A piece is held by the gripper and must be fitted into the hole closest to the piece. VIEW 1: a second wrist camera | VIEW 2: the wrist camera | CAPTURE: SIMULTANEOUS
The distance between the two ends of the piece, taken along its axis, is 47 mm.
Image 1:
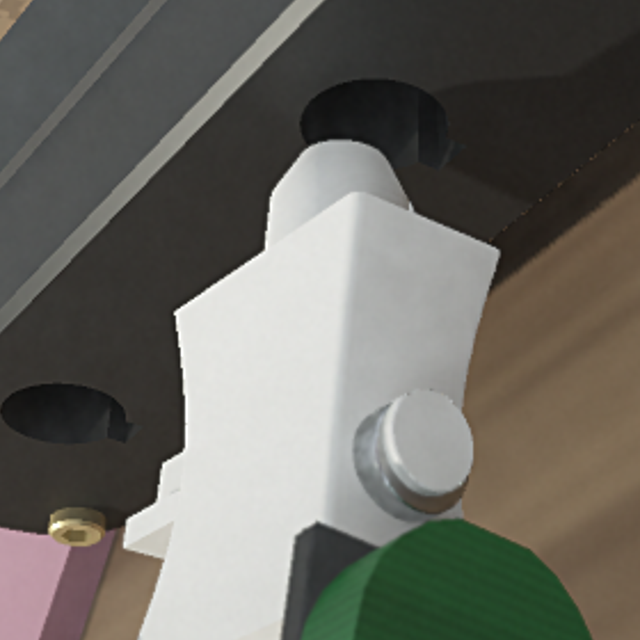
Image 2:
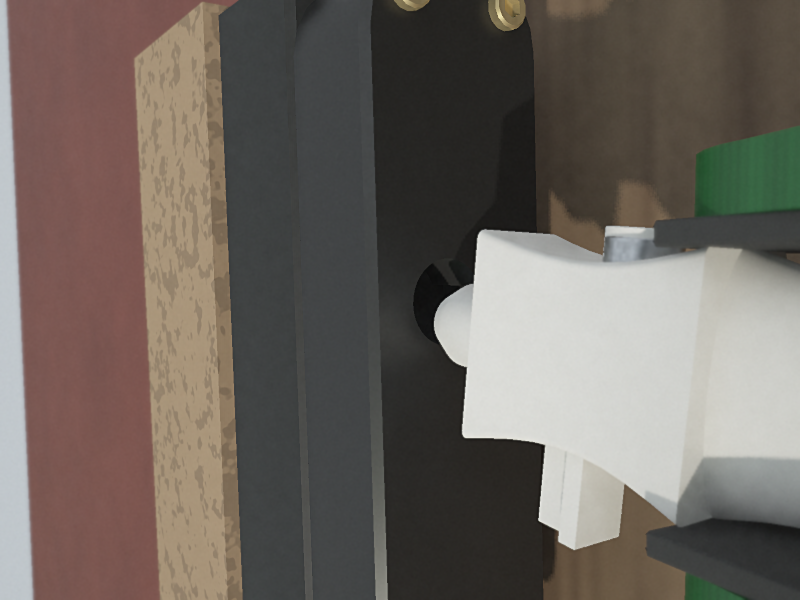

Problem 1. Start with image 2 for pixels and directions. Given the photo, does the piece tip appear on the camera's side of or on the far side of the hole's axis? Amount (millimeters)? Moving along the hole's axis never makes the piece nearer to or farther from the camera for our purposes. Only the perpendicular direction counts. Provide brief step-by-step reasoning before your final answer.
Image 2: tip at x=455, y=320, hole at x=448, y=302
Image 1: tip at x=344, y=164, hole at x=374, y=126
Let g be the gap along the axis, d the offset away from image 2's camera, and s the offset downward in image 2
s ≈ 2.0 mm
In image 2 it looks 0.8 mm out along the axis: 0.63 g + 0.78 d - 0.02 s = 0.8
In image 1 it looks -1.9 mm across the axis (right is positive): 0.77 d - 0.64 s = -1.9
Solving: g = 2.3 mm, d = -0.8 mm
Answer: Camera's side, 0.8 mm

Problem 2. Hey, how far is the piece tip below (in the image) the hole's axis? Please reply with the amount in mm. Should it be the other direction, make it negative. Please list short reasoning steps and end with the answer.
Tip at x=455, y=320, hole at x=448, y=302
Gap along the axis ≈ 2.3 mm
Pushed straight in, it lands at x=441, y=319
Its miss has a component of 18.2 px down in the image
Scale that way ≈ 9.34 px/mm
Offset = 18.2 / 9.34 = 1.9 mm
Answer: +1.9

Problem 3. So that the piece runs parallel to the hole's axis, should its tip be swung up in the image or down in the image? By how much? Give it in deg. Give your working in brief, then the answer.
Tip at x=455, y=320
30 mm back along its center line: x=724, y=382
If it were straight, that would be at x=724, y=343
The difference has a component of 39.3 px down in the image
At about 14.02 px/mm, that's 39.3 / 14.02 = 2.8 mm
Its tail end leans asin(2.8 / 30) = 5° that way, so its tip points up in the image
Answer: Down, 5 degrees

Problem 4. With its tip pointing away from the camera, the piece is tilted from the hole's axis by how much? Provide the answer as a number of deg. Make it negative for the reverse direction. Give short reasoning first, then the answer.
If it were straight, the piece would be seen about 40° from end-on
It's seen about 41° from end-on
Its tail end leans 41 - 40 = 1° away from the camera, so its tip points towards the camera
Answer: -1

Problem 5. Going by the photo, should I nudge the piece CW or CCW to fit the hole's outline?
Nudge it 3° CCW.

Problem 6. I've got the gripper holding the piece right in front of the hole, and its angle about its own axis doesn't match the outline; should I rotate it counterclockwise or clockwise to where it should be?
Rotate it 3° counterclockwise.
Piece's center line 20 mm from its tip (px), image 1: x=316, y=471
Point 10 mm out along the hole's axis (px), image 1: x=371, y=258
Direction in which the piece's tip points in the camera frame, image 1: [-0.01, -0.78, 0.63]
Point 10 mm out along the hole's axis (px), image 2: x=513, y=305
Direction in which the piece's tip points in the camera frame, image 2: [-0.58, -0.12, 0.80]
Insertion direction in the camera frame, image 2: [-0.58, -0.03, 0.82]
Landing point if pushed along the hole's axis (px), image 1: x=345, y=135

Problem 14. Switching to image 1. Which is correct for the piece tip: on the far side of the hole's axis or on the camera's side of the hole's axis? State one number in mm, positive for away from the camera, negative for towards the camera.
+1.0

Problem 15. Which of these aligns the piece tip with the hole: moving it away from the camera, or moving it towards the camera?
Towards
